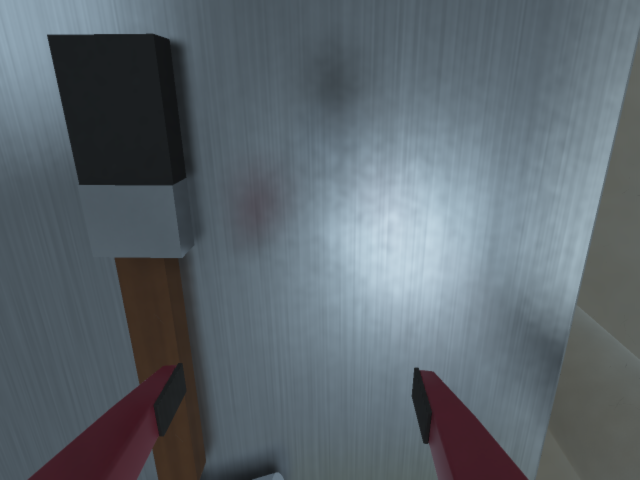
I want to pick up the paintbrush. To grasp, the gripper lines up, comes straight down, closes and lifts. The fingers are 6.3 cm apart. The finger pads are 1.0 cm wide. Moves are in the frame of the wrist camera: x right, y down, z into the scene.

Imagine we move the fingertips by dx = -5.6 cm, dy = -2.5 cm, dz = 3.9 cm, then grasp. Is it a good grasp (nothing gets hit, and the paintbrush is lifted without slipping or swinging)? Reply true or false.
true

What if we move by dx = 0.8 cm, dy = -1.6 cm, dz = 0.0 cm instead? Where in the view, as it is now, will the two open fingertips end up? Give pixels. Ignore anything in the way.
[212, 319] and [440, 322]

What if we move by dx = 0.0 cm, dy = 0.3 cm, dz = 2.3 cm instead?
[208, 361] and [396, 365]

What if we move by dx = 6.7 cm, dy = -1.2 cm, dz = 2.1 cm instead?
[407, 320] and [603, 323]

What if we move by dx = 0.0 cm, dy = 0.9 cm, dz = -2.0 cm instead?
[155, 446] and [433, 454]

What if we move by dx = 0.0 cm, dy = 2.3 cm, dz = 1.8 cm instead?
[204, 429] and [399, 434]

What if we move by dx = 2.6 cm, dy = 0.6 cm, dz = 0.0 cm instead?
[277, 398] and [507, 404]

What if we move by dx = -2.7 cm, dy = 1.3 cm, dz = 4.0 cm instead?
[148, 373] and [314, 377]

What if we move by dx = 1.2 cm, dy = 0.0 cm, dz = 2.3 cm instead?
[245, 352] and [433, 356]
